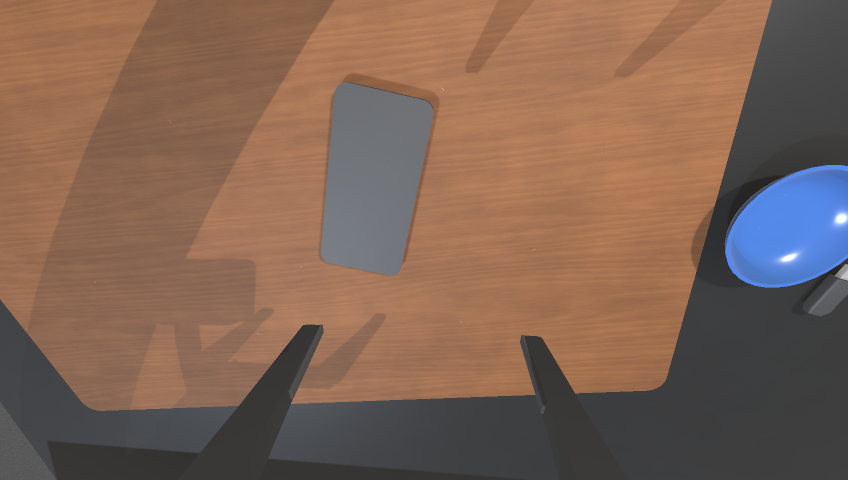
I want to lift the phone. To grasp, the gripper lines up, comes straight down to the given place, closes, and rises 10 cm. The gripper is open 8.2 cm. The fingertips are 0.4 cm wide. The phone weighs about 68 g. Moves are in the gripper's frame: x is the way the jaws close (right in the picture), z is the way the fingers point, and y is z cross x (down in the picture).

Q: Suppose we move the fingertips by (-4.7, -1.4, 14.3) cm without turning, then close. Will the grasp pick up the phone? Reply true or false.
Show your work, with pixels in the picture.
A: Open fingertips: (319, 188) and (423, 192)
Their height above the table: 0.5 cm
Way in: clear.
The fingers overlap it by 0.3 cm from their tips.
Width at the pads: 7.0 cm
Once gripped, the pads press on it about 10° from head-on.
Weight: about 68 g
Center of mass: (372, 189), 0.1 cm horizontally from the middle of where it's gripped
The pads can hold that.
Answer: true

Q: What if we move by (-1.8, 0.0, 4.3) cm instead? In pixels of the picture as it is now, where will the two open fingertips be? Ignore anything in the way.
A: (315, 272) and (468, 279)

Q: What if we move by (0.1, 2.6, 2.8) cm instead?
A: (347, 331) and (503, 339)

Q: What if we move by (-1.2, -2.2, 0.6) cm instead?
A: (292, 274) and (495, 283)
